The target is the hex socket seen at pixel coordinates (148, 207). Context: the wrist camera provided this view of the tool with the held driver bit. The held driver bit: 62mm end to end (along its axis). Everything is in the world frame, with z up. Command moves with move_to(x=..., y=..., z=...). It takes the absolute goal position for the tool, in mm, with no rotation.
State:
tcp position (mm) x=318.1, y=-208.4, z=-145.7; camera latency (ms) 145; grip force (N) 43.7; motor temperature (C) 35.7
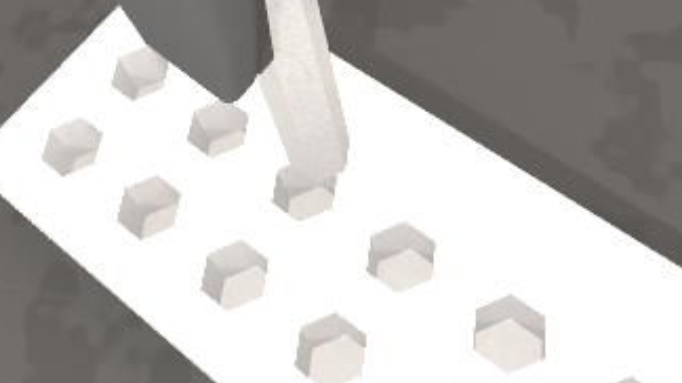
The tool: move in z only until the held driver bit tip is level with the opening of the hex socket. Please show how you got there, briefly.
Now at x=318.1, y=-208.4, z=-145.7
Move by x=0.0, y=0.0, z=-0.3
x: 318.1 + 0.0 = 318.1
y: -208.4 + 0.0 = -208.4
z: -145.7 - 0.3 = -146.0
Answer: move_to(x=318.1, y=-208.4, z=-146.0)
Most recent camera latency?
145 ms
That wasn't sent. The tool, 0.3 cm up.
move_to(x=318.1, y=-208.4, z=-142.7)
